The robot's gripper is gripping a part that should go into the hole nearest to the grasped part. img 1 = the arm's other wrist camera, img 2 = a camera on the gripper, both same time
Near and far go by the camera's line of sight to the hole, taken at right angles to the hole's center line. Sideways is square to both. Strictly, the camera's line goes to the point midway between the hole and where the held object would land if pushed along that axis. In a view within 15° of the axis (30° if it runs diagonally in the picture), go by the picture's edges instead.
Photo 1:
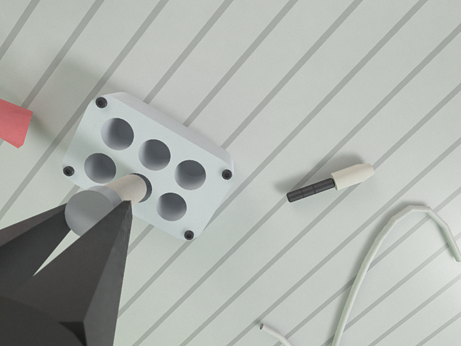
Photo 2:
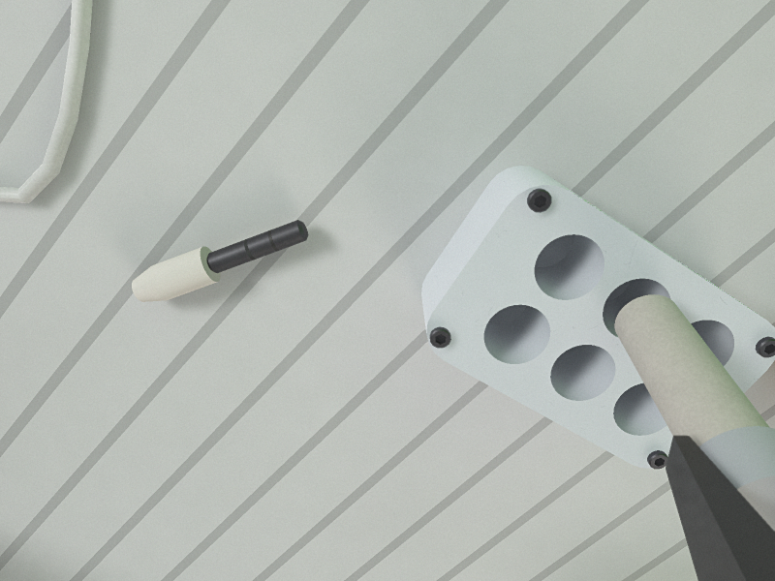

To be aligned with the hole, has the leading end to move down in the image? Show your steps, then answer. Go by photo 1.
Leading end at (132, 188), hole at (136, 188)
Gap along the axis ≈ 3.0 mm
Pushed straight in, it lands at (134, 186)
Its miss has a component of 1.8 px up in the image
Scale that way ≈ 1.72 px/mm
Offset = 1.8 / 1.72 = 1.0 mm
=> yes
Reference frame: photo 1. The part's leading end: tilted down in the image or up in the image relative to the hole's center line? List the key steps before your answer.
Leading end at (132, 188)
50 mm back along its center line: (97, 210)
If it were straight, that would be at (97, 230)
The difference has a component of 19.4 px up in the image
At about 2.33 px/mm, that's 19.4 / 2.33 = 8.3 mm
Its tail end leans asin(8.3 / 50) = 10° that way, so its leading end points down in the image
=> down
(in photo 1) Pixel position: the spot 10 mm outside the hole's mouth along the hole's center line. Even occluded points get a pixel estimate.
(131, 194)
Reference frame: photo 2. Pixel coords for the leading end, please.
(645, 318)
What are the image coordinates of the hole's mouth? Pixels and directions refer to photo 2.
(636, 310)
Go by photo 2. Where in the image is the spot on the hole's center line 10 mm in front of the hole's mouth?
(653, 326)
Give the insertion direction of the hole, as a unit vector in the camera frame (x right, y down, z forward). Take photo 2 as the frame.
[0.01, -0.37, 0.93]
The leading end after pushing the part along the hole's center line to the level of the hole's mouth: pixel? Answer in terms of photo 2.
(640, 313)
